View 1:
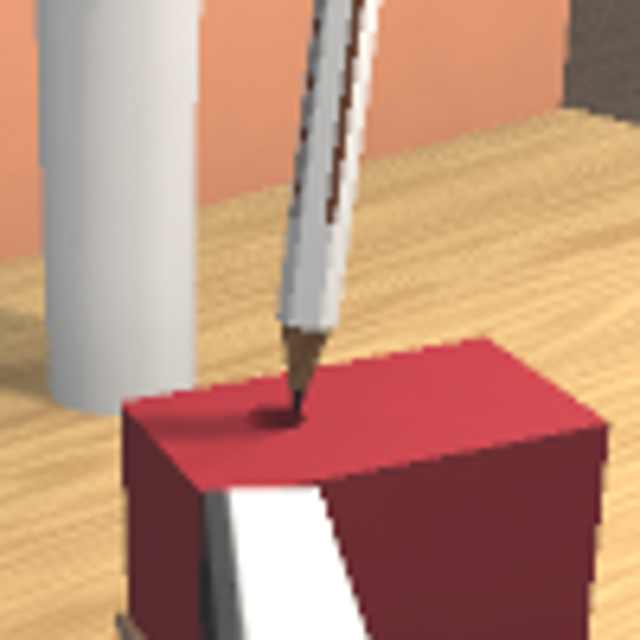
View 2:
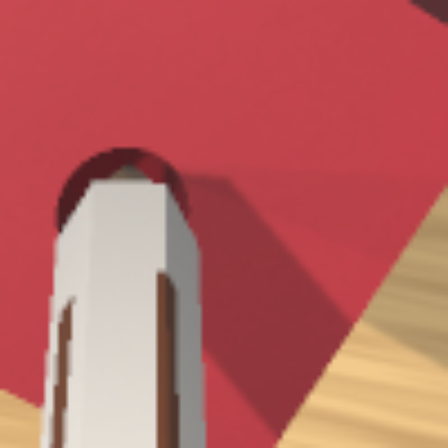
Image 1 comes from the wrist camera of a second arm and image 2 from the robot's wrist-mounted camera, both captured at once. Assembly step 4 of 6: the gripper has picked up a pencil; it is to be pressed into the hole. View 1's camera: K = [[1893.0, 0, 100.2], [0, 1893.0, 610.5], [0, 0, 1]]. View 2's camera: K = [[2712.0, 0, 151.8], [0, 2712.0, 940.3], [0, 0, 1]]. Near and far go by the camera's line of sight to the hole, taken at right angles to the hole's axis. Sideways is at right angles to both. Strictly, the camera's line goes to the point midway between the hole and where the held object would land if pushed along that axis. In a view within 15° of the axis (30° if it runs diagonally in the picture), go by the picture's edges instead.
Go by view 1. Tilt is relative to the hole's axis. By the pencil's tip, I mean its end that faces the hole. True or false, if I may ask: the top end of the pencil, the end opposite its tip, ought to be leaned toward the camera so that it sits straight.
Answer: True
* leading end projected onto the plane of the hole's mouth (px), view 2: [123, 160]
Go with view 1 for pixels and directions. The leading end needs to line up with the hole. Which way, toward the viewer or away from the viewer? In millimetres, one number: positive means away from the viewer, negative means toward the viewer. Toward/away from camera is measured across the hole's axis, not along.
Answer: 2.6
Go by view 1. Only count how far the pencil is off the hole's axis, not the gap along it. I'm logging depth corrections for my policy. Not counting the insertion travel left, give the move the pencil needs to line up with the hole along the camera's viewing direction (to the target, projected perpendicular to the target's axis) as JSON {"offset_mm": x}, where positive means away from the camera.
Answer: {"offset_mm": 2.6}
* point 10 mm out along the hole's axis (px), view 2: [144, 257]
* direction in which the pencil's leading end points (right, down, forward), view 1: [-0.08, 0.92, 0.38]
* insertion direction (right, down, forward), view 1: [0.04, 0.86, 0.50]
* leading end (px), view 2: [129, 170]
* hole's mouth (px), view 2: [123, 214]
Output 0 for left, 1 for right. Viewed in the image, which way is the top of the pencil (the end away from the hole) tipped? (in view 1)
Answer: 1
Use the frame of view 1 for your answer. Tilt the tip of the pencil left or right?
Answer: Right
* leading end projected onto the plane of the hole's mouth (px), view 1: [295, 423]
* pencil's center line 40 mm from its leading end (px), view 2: [125, 363]
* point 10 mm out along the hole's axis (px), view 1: [275, 366]
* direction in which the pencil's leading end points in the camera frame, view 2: [0.00, -0.57, 0.82]
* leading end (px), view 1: [295, 411]
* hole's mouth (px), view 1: [274, 417]
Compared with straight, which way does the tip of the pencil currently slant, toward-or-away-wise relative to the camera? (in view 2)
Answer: Away from the camera
